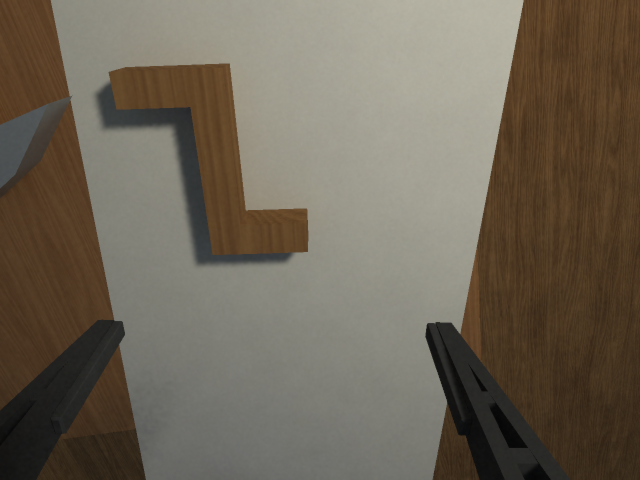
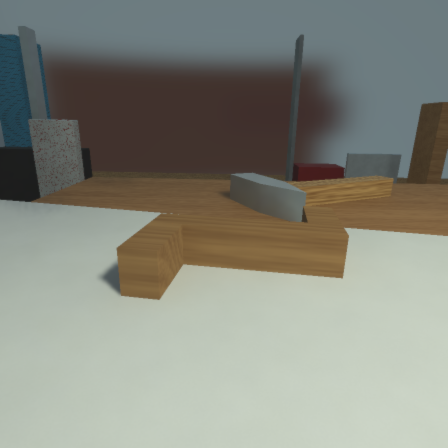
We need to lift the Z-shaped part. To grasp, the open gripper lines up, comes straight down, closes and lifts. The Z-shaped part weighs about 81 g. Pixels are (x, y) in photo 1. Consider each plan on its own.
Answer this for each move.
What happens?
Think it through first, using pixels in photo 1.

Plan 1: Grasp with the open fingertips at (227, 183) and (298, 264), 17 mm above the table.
Way in: a finger hits the Z-shaped part at (225, 184).
Answer: A finger hits the Z-shaped part on the way in.

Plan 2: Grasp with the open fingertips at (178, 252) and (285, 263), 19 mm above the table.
Way in: clear.
Between the pads: nothing. They close 4 mm to the side of it.
Answer: The fingers miss it, and close on air.

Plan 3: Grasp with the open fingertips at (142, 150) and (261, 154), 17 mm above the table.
Way in: clear.
The fingers overlap it by 11 mm from their tips.
Width at the pads: 22 mm
Once gripped, the pads press on it about 5° from head-on.
Weight: about 81 g
Center of mass: (220, 163), 8 mm horizontally from the middle of where it's gripped
The pads can hold that.
Answer: It's held firmly, and lifts cleanly.

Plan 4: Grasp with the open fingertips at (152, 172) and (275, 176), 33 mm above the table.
Way in: clear.
Between the pads: nothing. They close 4 mm short of it.
Answer: The fingers miss it, and close on air.

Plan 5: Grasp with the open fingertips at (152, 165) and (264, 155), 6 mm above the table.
Way in: clear.
The fingers overlap it by 23 mm from their tips.
Width at the pads: 21 mm
Once gripped, the pads press on it head-on.
Weight: about 81 g
Center of mass: (220, 163), 2 mm horizontally from the middle of where it's gripped
The pads can hold that.
Answer: It's held firmly, and lifts cleanly.
